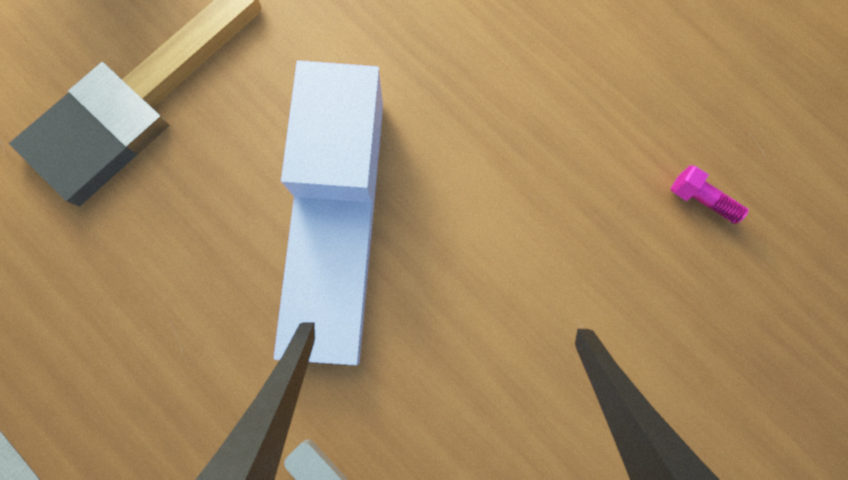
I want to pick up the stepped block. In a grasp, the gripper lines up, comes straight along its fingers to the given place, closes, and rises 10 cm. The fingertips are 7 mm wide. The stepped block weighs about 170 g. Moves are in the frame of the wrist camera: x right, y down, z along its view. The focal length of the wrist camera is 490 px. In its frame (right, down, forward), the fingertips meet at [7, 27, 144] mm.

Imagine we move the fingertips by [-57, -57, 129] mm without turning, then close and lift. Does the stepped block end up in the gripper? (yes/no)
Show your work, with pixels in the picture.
Open fingertips: [264, 184] and [403, 188]
Their height above the table: 23 mm
Way in: clear.
The fingers overlap it by 15 mm from their tips.
Width at the pads: 43 mm
Once gripped, the pads press on it head-on.
Weight: about 170 g
Center of mass: [334, 182]
The pads can hold that.
Answer: yes

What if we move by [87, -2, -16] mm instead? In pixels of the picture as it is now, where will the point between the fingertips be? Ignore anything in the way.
[781, 334]

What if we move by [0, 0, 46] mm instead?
[440, 310]
